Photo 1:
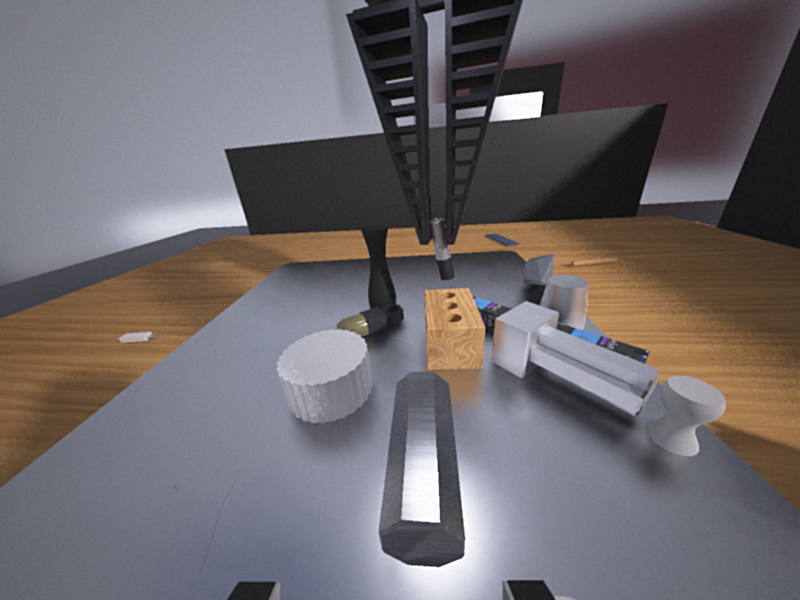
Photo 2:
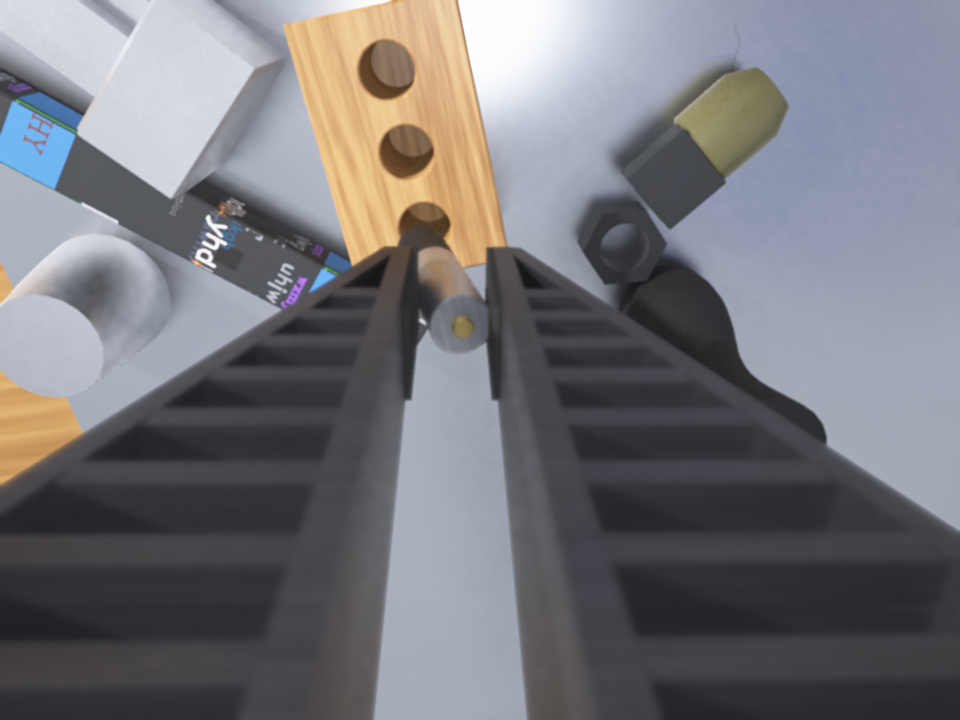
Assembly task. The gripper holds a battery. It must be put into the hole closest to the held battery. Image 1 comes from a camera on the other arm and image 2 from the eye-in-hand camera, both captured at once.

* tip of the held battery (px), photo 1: (447, 278)
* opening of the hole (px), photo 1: (447, 294)
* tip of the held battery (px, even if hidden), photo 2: (421, 249)
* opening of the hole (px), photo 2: (425, 228)
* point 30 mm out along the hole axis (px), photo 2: (420, 270)
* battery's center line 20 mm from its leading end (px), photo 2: (437, 279)
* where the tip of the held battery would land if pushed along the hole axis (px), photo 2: (423, 231)
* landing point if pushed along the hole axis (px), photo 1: (447, 294)
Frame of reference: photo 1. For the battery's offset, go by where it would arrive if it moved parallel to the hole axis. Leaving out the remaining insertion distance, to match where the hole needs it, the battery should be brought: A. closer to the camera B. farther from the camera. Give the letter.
A
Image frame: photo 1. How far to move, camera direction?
0.6 mm toward the camera.
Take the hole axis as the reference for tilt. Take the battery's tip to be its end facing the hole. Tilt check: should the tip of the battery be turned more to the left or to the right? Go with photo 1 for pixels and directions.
left
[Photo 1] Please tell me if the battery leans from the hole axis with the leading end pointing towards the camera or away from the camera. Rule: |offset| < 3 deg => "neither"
neither
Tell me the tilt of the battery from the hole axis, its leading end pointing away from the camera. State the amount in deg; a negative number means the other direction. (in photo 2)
2
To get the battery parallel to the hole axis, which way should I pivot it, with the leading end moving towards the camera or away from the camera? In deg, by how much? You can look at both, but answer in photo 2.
2 deg towards
